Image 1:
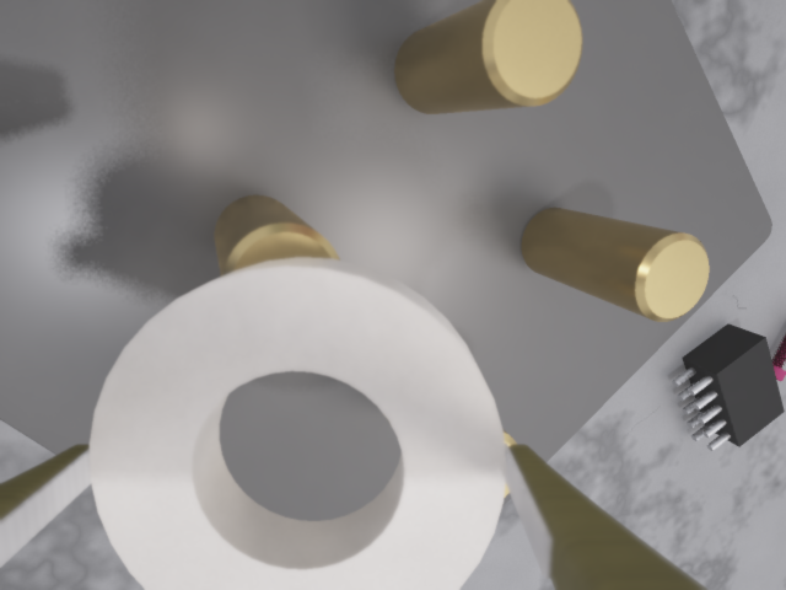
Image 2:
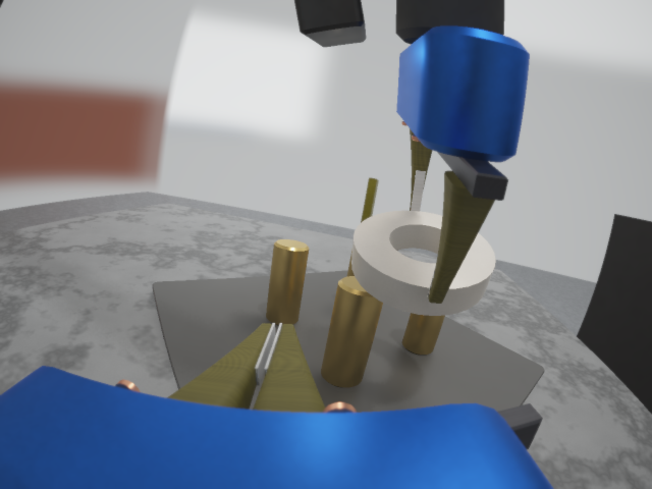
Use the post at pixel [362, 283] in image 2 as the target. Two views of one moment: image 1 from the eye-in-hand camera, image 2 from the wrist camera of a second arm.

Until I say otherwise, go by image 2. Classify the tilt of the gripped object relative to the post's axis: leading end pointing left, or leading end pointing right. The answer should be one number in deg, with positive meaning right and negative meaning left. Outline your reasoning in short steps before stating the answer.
Leading end at (420, 267)
10 mm back along its center line: (424, 249)
If it were straight, that would be at (425, 247)
The difference has a component of 1.1 px left
At about 2.11 px/mm, that's 1.1 / 2.11 = 0.5 mm
Its back end leans asin(0.5 / 10) = 3° that way, so its leading end points right
Answer: +3

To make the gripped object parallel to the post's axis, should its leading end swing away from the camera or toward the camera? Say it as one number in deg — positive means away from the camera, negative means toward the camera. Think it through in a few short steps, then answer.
If it were straight, the gripped object would be seen about 76° from end-on
It's seen about 56° from end-on
Its back end leans 76 - 56 = 20° toward the camera, so its leading end points away from the camera
Answer: -20

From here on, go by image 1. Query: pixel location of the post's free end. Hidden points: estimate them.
(286, 284)

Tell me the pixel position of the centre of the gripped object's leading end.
(311, 436)

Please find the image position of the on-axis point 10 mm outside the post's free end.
(295, 298)

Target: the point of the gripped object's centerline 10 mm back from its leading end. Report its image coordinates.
(302, 461)

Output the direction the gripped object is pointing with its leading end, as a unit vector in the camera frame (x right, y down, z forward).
[0.00, -0.17, 0.99]

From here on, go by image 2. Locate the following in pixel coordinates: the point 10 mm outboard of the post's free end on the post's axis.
(366, 263)

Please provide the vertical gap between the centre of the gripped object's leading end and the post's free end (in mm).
12.7 mm

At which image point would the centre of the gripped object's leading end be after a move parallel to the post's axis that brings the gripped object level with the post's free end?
(414, 291)

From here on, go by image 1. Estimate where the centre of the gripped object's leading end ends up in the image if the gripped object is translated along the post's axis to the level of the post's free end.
(299, 405)
